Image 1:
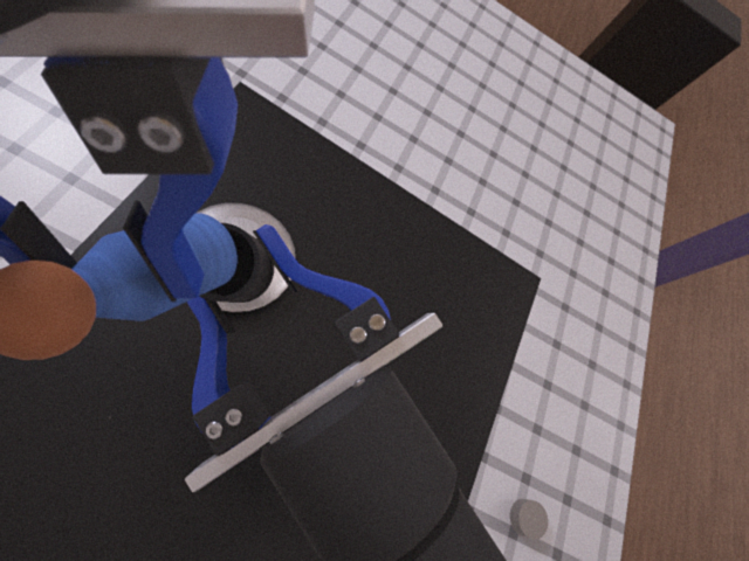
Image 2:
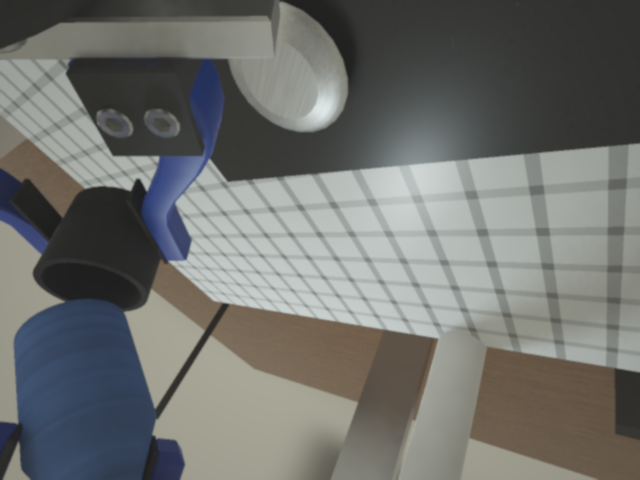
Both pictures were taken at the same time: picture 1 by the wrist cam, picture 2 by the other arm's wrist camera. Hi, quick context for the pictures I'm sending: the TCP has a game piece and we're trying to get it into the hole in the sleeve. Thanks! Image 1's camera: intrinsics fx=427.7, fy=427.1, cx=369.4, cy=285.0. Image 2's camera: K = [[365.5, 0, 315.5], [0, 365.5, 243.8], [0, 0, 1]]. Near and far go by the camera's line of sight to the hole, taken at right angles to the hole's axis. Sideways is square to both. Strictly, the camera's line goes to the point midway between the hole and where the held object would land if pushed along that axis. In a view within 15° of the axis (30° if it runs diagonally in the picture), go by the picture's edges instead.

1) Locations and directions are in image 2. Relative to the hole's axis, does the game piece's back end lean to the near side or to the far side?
near side

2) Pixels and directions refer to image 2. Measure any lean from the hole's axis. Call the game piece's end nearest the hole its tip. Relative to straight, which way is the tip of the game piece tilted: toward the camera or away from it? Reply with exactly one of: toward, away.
away

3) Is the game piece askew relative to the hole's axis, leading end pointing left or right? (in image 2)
left

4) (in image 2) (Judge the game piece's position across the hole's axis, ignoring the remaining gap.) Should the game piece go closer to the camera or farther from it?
Closer

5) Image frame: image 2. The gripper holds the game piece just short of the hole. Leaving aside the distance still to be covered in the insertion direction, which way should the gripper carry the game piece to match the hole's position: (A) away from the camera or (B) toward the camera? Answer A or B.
B
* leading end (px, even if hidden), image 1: (207, 250)
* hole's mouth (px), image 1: (219, 261)
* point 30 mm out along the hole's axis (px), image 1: (182, 249)
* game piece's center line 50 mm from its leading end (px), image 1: (42, 308)
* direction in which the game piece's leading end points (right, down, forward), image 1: [0.39, -0.32, 0.86]
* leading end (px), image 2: (74, 332)
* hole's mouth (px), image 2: (93, 288)
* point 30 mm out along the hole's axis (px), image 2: (40, 408)
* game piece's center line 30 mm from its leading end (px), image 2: (95, 443)
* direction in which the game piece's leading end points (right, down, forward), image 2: [-0.53, -0.61, 0.59]
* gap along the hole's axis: 11.5 mm
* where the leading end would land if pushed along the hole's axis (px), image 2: (91, 292)
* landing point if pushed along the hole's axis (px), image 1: (219, 254)

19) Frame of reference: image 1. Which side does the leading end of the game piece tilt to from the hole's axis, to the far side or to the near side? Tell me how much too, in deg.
near side, 17°

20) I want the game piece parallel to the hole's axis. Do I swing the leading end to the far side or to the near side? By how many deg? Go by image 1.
far side, 17°
